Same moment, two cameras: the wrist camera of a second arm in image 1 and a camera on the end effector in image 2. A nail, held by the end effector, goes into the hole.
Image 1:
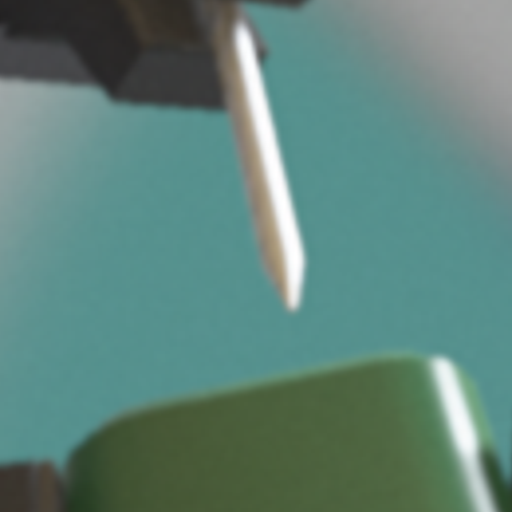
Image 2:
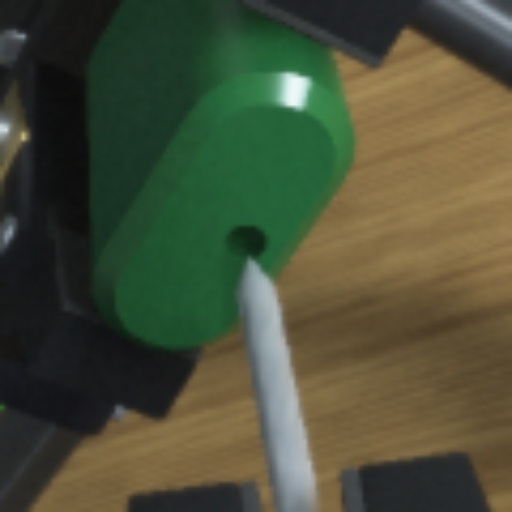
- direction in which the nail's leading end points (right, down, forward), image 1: [0.19, 0.77, -0.61]
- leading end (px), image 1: [292, 309]
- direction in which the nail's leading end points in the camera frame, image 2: [-0.14, -0.58, 0.80]
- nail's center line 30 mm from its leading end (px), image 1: [236, 65]
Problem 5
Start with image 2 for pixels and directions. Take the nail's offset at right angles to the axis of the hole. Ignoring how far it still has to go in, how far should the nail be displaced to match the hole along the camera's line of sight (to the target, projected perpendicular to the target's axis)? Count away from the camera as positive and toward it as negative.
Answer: +5.8 mm
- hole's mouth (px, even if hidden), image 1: [261, 404]
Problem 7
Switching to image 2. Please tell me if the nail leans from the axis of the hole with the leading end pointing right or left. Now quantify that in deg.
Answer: left, 1°
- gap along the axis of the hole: 11.1 mm
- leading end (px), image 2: [249, 260]
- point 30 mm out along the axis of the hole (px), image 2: [275, 448]
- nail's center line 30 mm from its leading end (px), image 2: [291, 480]
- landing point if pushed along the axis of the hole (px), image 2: [239, 192]
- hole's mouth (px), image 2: [245, 243]
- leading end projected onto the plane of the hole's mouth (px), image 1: [320, 414]
